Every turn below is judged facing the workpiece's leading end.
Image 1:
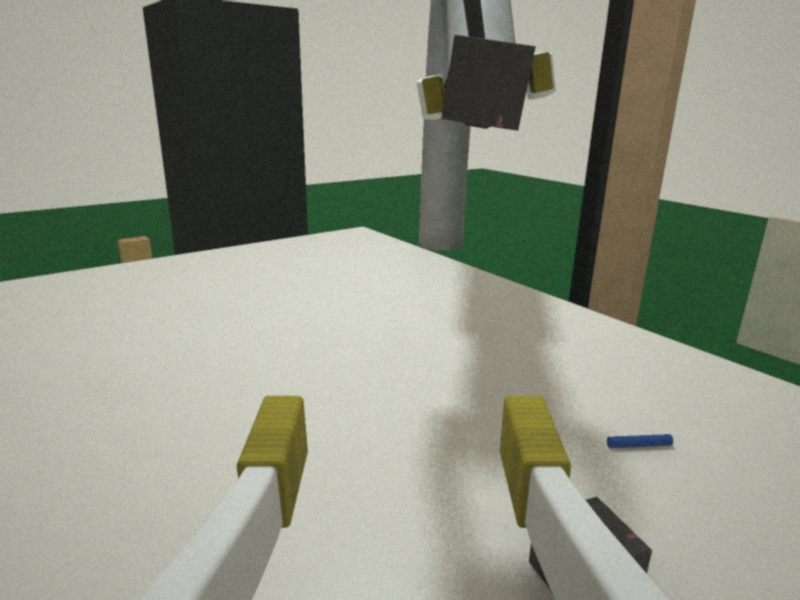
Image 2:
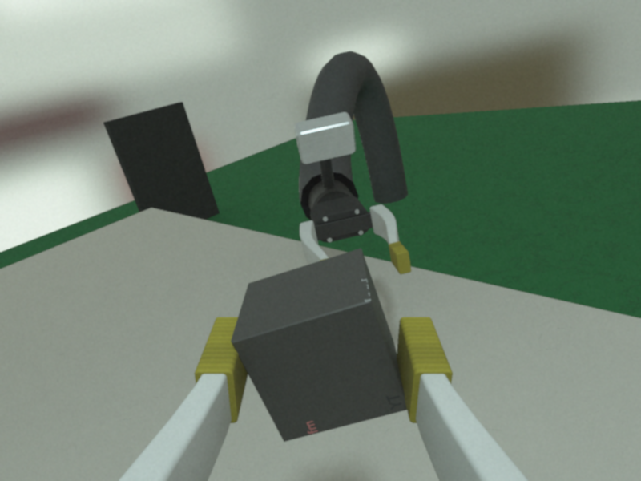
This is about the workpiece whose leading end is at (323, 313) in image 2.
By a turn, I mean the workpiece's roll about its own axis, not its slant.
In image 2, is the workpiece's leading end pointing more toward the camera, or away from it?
away
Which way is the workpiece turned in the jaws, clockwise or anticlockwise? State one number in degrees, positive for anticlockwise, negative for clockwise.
-19.3
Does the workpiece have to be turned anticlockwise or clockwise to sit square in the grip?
anticlockwise
